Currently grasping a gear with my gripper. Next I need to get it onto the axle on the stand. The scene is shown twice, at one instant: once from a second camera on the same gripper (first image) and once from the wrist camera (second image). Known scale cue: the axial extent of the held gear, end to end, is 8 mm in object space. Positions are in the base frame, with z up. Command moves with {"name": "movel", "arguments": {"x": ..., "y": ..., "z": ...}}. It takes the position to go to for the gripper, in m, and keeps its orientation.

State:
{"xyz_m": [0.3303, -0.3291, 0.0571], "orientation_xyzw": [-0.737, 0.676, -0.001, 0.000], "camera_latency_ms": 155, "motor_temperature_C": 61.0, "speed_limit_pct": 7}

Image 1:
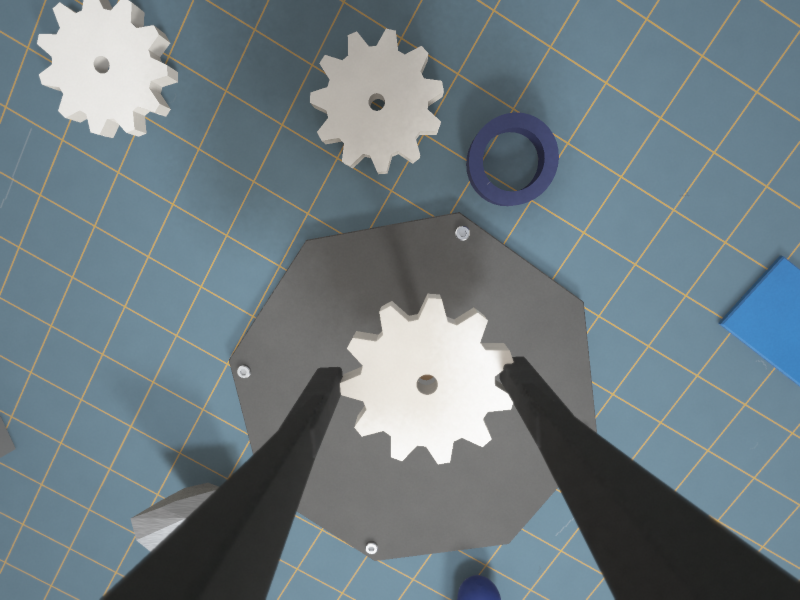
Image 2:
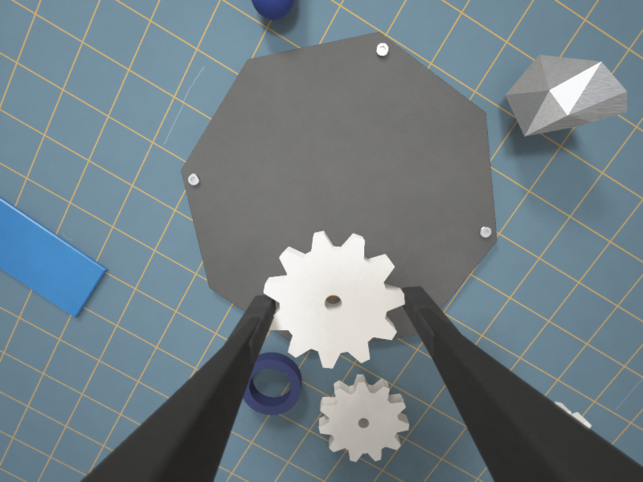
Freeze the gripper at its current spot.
{"name": "movel", "arguments": {"x": 0.3303, "y": -0.3291, "z": 0.0571}}

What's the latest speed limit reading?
7%
